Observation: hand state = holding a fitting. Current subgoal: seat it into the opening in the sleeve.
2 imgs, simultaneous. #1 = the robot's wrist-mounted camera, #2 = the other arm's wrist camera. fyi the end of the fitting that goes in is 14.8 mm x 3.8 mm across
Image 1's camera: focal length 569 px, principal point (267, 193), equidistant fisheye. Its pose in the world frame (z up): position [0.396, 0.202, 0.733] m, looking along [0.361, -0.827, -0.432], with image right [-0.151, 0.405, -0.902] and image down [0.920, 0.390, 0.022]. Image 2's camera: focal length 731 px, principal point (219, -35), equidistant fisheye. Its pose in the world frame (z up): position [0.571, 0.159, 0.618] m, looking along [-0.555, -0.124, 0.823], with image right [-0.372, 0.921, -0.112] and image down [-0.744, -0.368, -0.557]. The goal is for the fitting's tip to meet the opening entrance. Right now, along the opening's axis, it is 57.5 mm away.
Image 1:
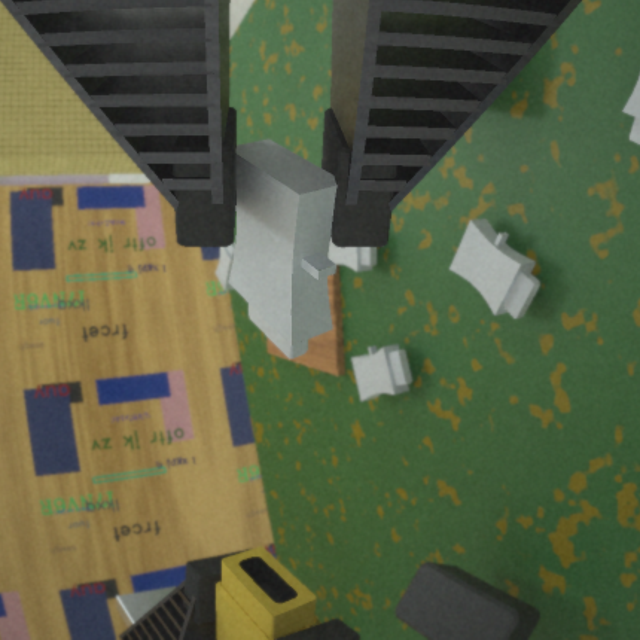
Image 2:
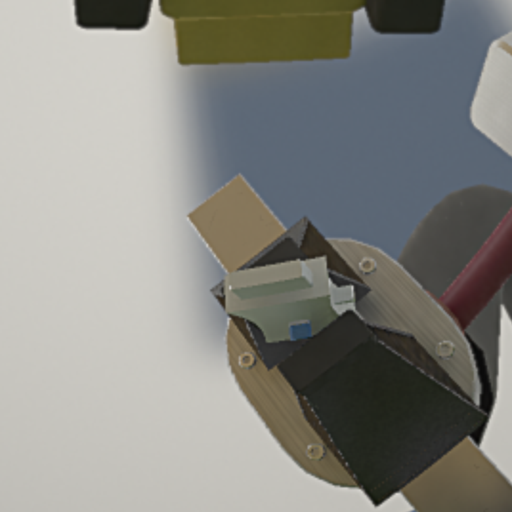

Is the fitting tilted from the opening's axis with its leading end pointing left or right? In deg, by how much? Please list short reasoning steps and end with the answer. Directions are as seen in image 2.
Leading end at (265, 274)
30 mm back along its center line: (306, 315)
If it were straight, that would be at (265, 345)
The difference has a component of 41.7 px right
At about 4.59 px/mm, that's 41.7 / 4.59 = 9.1 mm
Its back end leans asin(9.1 / 30) = 18° that way, so its leading end points left
=> 18° left

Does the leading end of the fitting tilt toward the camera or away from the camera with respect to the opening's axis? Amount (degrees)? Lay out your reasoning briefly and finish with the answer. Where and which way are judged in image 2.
Leading end at (265, 274)
30 mm back along its center line: (306, 315)
If it were straight, that would be at (265, 345)
The difference has a component of 24.6 px away from the camera
At about 3.88 px/mm, that's 24.6 / 3.88 = 6.3 mm
Its back end leans asin(6.3 / 30) = 12° that way, so its leading end points toward the camera
=> 12° toward

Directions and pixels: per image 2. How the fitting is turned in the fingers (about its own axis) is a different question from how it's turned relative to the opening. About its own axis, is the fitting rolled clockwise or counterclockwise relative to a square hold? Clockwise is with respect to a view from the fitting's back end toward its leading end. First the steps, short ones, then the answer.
Across its leading end, its midline runs from (229, 281) to (301, 268)
Square in the fingers, that would run from (235, 297) to (294, 251)
So it's rolled about 31° counterclockwise
=> Counterclockwise
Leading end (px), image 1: (276, 334)
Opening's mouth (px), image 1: (267, 578)
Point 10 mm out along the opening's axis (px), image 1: (268, 545)
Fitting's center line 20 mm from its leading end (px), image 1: (280, 237)
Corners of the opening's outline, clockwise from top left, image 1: (236, 562), (258, 554), (300, 595), (277, 605)
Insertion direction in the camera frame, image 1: [-0.03, 1.00, 0.06]
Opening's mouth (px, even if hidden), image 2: (262, 35)
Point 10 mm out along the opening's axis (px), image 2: (263, 90)
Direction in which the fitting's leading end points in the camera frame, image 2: [-0.36, -0.65, -0.67]
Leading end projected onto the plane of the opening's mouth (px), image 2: (261, 36)
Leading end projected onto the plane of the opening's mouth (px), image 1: (267, 578)
